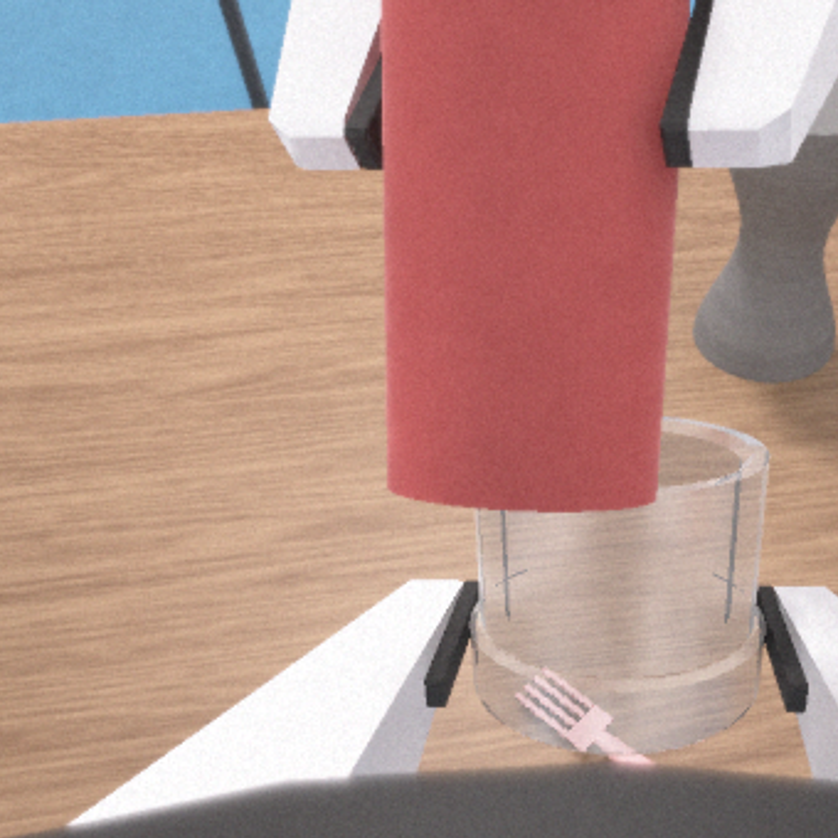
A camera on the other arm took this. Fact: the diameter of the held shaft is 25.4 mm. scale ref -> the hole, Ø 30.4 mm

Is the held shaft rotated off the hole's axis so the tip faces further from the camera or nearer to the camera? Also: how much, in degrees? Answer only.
Nearer, 10°
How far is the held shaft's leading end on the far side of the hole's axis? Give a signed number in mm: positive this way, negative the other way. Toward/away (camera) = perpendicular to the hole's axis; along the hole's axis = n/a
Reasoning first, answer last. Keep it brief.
Tip at (524, 490), hole at (620, 447)
Gap along the axis ≈ 2.4 mm
Pushed straight in, it lands at (525, 514)
Its miss has a component of 66.1 px nearer to the camera
Scale that way ≈ 2.65 px/mm
Offset = 66.1 / 2.65 = 24.9 mm
So: -24.9
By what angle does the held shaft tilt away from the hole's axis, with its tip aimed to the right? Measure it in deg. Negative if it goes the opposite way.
-3
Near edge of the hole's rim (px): (627, 484)
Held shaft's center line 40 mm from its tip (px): (538, 14)
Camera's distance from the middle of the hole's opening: 10.5 cm
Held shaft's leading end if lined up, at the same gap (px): (620, 428)
